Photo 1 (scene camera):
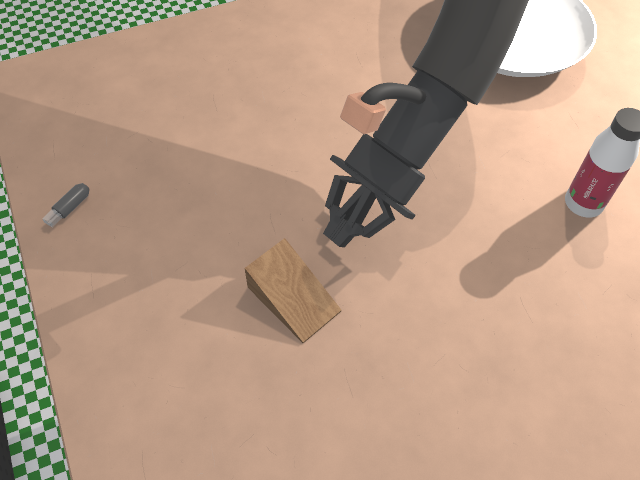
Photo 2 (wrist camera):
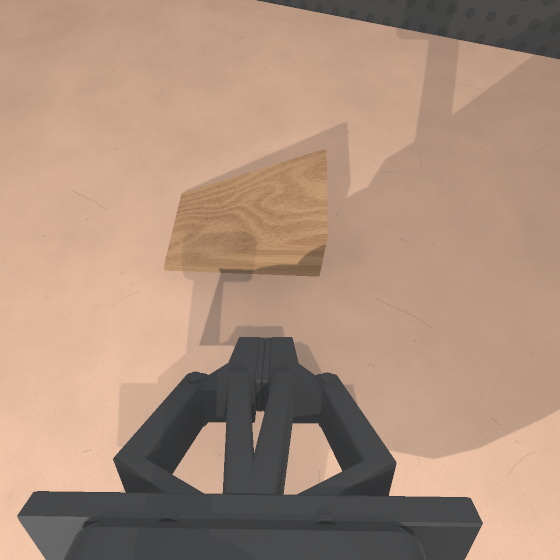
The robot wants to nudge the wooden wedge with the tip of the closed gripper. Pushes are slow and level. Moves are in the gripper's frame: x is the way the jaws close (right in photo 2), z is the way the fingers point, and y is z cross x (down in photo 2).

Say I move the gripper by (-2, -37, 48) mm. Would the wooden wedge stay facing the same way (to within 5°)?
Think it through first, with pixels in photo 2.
The push goes from (266, 351) to (265, 232).
In photo 2, it goes mostly up.
The center of mass is at (265, 220).
The push's line passes through the center of mass.
Pushing up, through the center of mass, slides it with almost no turn.
Answer: Yes

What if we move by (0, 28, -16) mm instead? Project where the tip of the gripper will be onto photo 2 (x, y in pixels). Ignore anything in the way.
(265, 428)

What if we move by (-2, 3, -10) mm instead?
(259, 372)

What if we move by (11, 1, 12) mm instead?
(292, 335)

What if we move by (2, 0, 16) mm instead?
(273, 329)

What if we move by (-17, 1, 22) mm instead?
(233, 323)
